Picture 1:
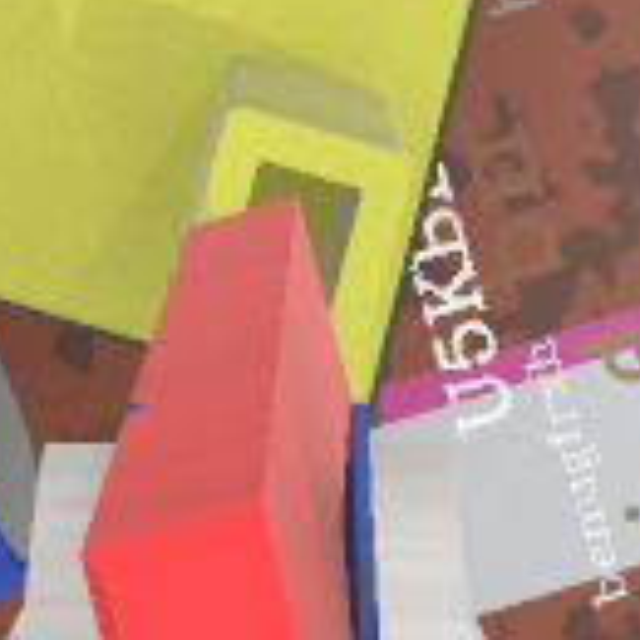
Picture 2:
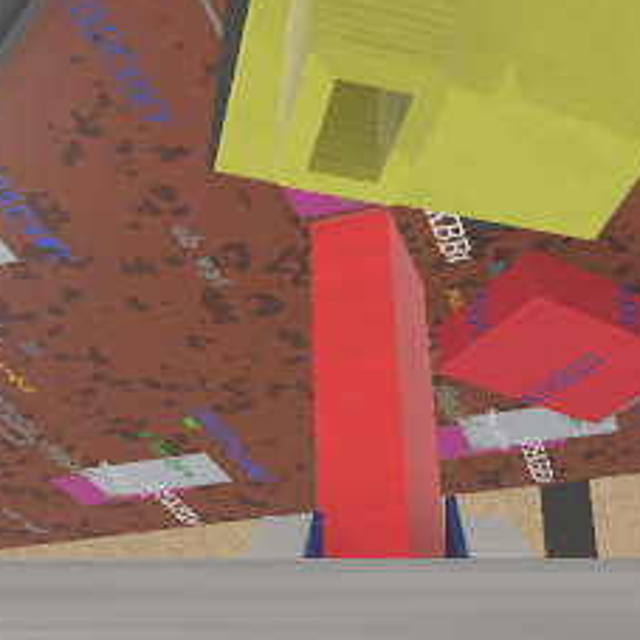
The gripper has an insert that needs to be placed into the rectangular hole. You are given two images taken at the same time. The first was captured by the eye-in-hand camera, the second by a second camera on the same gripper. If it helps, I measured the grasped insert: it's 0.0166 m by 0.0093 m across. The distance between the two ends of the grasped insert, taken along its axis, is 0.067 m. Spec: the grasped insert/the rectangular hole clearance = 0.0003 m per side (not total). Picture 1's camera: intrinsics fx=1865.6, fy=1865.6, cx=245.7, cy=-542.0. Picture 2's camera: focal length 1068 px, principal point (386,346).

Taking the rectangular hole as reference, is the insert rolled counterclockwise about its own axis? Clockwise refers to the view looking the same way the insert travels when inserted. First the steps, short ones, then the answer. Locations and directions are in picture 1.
Across its tip, its midline runs from (231,320) to (311,297)
Matched to the rectangular hole, that would run from (231,296) to (311,322)
So it's rolled about 32° counterclockwise
Final answer: Yes
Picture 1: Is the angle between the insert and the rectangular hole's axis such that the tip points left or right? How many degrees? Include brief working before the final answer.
Tip at (271,309)
50 mm back along its center line: (236,567)
If it were straight, that would be at (283,588)
The difference has a component of 46.0 px left
At about 17.85 px/mm, that's 46.0 / 17.85 = 2.6 mm
Its rear end leans asin(2.6 / 50) = 3° that way, so its tip points right
Final answer: 3° right
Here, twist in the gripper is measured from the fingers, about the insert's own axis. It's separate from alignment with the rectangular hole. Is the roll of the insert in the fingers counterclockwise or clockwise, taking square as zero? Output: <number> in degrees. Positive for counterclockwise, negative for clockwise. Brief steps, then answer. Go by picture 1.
Across its tip, its midline runs from (231,320) to (311,297)
Square in the fingers, that would run from (229,308) to (313,310)
So it's rolled about 16° counterclockwise
Final answer: 16
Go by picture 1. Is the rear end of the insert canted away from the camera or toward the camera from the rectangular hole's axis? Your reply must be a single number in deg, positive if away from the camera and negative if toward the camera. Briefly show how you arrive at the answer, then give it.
Tip at (271,309)
50 mm back along its center line: (236,567)
If it were straight, that would be at (283,588)
The difference has a component of 22.7 px toward the camera
At about 19.16 px/mm, that's 22.7 / 19.16 = 1.2 mm
Its rear end leans asin(1.2 / 50) = 1° that way, so its tip points away from the camera
Final answer: -1
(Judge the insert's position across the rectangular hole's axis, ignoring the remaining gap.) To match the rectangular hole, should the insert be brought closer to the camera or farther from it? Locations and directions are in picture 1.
Farther
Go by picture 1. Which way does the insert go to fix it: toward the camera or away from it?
Away from the camera, 1.7 mm.
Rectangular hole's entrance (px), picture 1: (285,268)
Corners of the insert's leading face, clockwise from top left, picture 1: (207,233), (287,210), (335,386), (254,409)
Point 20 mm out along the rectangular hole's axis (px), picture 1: (291,340)
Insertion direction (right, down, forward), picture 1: [0.00, 0.14, 0.99]
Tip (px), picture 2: (369,248)
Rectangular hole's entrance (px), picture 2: (358,134)
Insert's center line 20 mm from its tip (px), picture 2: (377,392)
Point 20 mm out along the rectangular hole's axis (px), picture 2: (355,258)
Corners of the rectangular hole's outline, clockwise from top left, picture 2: (336,78), (414,94), (377,184), (306,170)
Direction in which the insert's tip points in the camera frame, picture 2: [-0.05, -0.86, 0.52]
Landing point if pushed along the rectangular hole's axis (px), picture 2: (370,142)
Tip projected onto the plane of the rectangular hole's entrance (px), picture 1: (268,250)
